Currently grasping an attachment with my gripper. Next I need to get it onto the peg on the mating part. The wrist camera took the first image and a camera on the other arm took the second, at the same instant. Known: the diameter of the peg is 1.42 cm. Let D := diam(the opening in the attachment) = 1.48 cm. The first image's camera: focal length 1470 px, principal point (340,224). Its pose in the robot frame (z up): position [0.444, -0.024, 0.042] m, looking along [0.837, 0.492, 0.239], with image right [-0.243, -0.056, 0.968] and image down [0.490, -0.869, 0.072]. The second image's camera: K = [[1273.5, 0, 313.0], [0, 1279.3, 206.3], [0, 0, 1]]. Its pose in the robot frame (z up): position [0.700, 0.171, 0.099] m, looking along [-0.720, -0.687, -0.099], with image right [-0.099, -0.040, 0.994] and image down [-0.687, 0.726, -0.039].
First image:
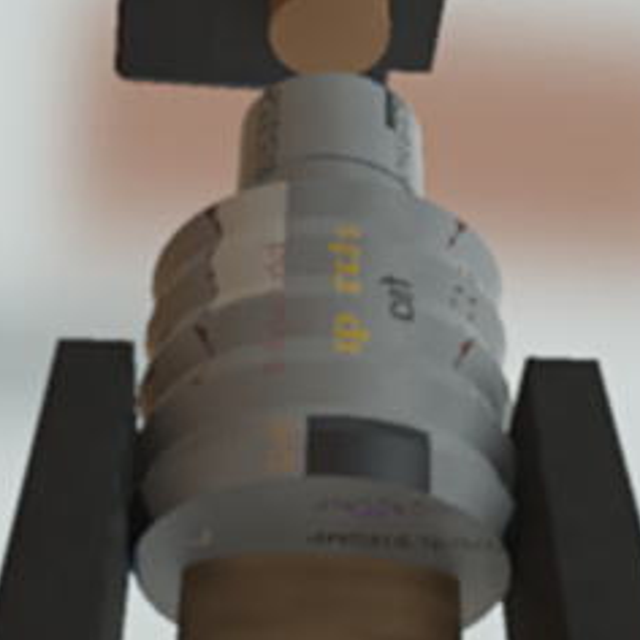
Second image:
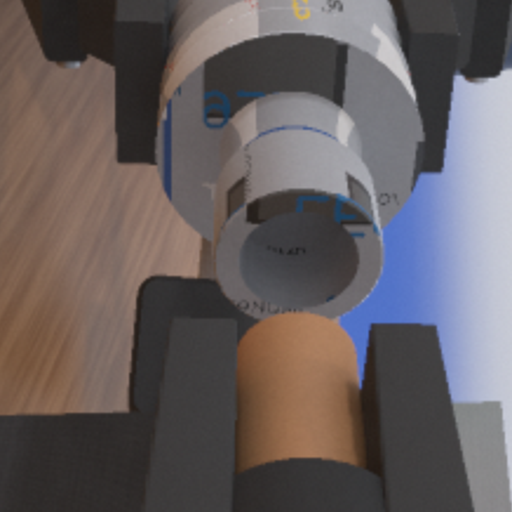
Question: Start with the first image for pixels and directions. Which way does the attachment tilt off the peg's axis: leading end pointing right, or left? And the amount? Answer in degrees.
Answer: 1.2 degrees right
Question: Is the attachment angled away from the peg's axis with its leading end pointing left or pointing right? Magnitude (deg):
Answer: 1.2 degrees right
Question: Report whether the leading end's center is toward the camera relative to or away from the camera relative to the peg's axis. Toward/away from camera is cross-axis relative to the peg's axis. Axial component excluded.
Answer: away
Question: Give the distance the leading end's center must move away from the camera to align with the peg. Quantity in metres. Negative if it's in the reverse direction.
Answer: -0.0057
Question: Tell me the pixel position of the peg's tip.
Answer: (329,35)
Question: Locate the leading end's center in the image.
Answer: (330,137)
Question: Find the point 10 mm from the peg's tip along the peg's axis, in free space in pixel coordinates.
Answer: (330,91)
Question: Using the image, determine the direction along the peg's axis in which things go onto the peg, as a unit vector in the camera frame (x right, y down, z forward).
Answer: [-0.01, -0.73, 0.68]
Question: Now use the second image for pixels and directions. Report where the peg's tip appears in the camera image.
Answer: (295,360)
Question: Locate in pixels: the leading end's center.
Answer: (299,261)
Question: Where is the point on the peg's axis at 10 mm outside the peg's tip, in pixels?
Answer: (293,306)
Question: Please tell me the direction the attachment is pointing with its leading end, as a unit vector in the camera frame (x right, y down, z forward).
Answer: [0.06, 0.57, -0.82]
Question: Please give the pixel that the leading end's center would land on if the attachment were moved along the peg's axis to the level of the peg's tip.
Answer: (301,322)
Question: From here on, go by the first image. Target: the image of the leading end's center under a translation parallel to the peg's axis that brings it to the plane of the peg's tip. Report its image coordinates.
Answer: (329,71)
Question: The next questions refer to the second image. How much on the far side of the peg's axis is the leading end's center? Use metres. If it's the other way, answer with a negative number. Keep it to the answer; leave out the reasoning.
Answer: -0.0056
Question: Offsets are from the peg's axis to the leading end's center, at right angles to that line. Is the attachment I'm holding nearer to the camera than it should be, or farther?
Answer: It's nearer than it should be.
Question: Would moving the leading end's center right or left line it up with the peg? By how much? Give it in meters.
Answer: 0.0009 m left
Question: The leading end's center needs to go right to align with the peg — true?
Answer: no
